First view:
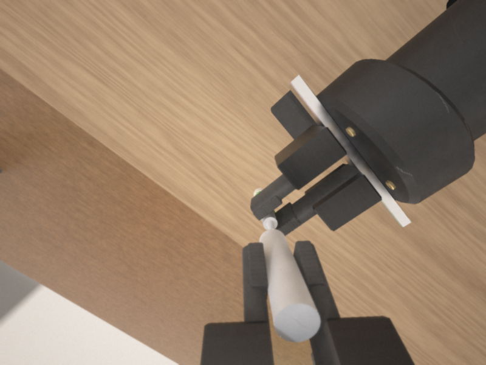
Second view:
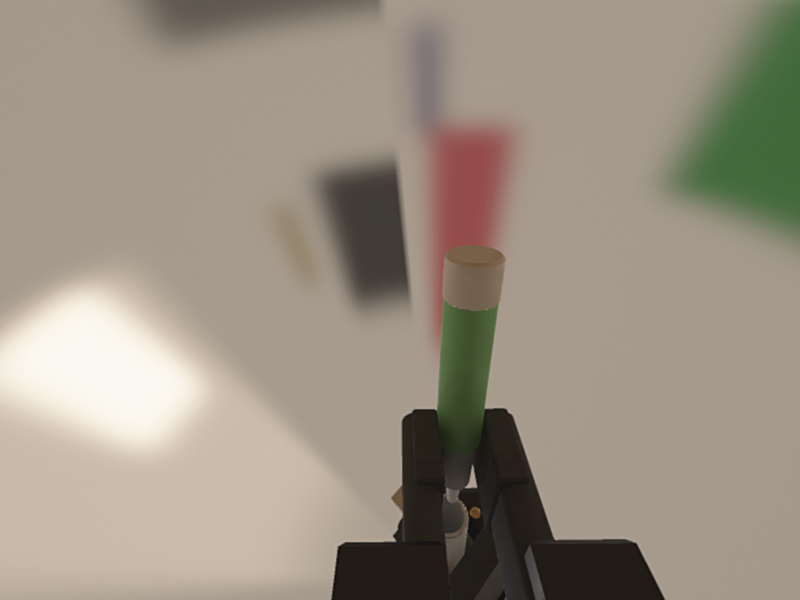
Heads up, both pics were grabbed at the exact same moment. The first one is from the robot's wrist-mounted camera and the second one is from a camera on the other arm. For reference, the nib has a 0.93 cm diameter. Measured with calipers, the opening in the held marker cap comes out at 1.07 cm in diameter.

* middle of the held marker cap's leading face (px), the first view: (272, 241)
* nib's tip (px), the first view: (272, 231)
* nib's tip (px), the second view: (452, 498)
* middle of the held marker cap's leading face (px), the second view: (446, 514)
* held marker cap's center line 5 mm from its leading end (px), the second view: (445, 524)
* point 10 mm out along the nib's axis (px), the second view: (449, 520)
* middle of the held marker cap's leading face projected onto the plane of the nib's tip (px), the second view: (448, 492)
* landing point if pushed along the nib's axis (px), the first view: (269, 231)
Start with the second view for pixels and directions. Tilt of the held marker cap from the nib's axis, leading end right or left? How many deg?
0°
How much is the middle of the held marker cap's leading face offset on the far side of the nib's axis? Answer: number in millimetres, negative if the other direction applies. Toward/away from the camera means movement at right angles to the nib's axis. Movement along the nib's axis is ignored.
1.4
